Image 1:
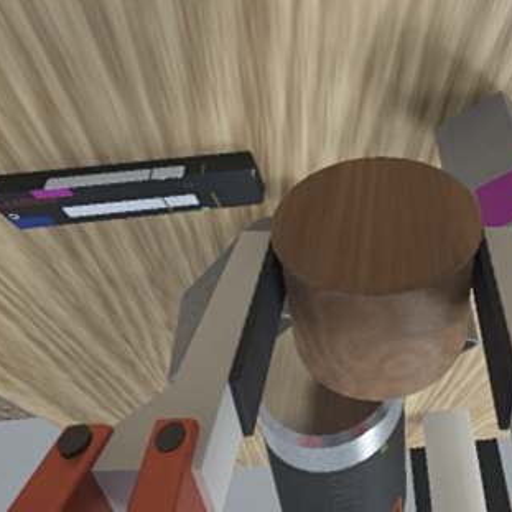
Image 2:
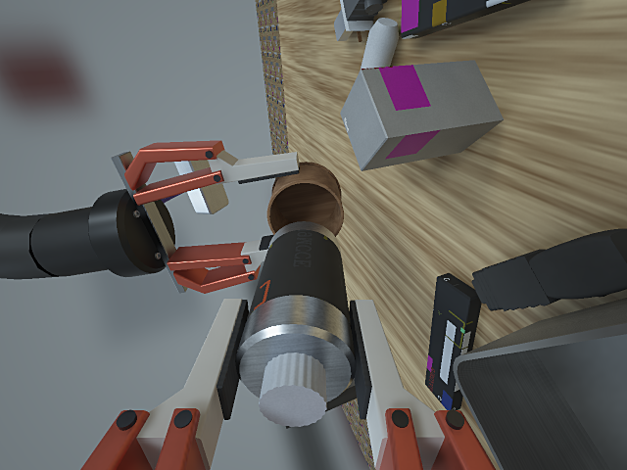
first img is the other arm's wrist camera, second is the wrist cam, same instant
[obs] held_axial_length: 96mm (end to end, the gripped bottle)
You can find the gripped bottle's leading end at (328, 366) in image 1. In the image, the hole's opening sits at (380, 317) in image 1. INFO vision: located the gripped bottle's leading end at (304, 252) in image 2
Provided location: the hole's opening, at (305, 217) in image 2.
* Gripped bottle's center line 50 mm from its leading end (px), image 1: (341, 463)
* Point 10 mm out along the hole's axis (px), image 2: (305, 224)
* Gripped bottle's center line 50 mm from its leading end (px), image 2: (300, 308)
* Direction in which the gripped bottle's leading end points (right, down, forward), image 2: [0.01, -0.46, 0.89]
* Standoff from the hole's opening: 0.0165 m
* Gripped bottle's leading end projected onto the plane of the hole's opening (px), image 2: (305, 239)
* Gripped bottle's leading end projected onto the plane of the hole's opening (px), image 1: (324, 327)
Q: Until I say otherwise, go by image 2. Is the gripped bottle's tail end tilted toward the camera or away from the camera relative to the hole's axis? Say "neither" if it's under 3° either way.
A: neither
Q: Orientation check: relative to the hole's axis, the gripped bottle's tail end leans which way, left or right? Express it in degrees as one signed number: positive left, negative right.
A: 0.9
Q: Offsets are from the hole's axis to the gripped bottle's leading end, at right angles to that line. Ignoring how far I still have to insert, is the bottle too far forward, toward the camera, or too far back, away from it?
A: It's too far back.
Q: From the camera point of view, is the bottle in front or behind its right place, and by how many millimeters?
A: Behind, 15.9 mm
